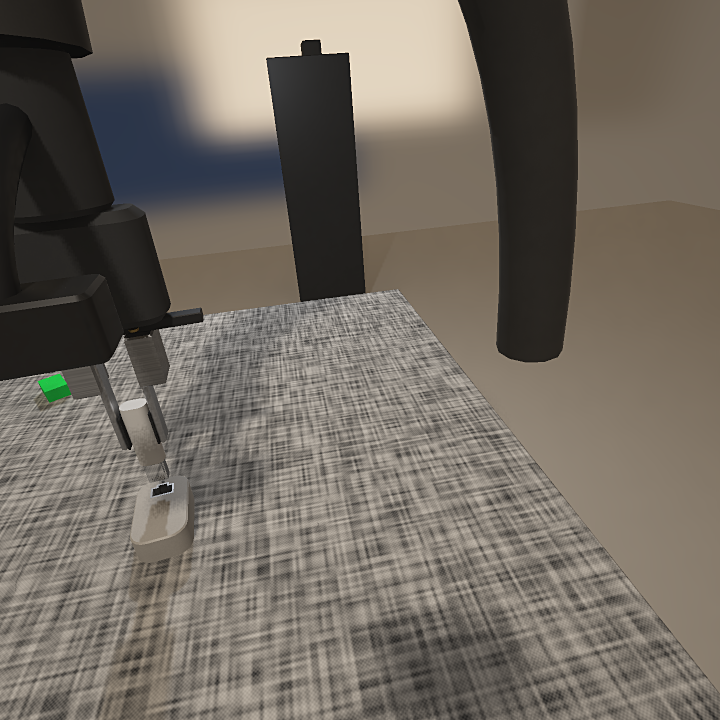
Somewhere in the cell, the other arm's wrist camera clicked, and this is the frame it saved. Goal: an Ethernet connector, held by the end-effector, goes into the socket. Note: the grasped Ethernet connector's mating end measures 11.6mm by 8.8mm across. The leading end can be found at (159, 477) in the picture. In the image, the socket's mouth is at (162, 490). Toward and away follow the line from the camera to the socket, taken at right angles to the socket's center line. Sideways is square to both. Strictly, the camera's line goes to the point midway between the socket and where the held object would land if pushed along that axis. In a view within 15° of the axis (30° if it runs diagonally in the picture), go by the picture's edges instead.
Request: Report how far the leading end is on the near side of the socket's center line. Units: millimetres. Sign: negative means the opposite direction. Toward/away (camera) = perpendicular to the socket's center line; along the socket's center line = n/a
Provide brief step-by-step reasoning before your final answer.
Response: Leading end at (159, 477), socket at (162, 490)
Gap along the axis ≈ 9.9 mm
Pushed straight in, it lands at (164, 489)
Its miss has a component of 0.5 px to the far side
Scale that way ≈ 0.95 px/mm
Offset = 0.5 / 0.95 = 0.5 mm
So: -0.5

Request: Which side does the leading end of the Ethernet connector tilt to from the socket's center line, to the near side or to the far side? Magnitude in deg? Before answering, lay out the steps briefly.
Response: If it were straight, the Ethernet connector would be seen about 53° from end-on
It's seen about 53° from end-on
Its tail end leans 53 - 53 = 0°
So: 0°
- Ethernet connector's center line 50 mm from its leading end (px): (136, 414)
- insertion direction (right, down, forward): [0.07, 0.88, 0.47]
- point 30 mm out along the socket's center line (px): (149, 454)
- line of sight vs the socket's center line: 52°
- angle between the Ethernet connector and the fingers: 0°
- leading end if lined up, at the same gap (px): (158, 479)
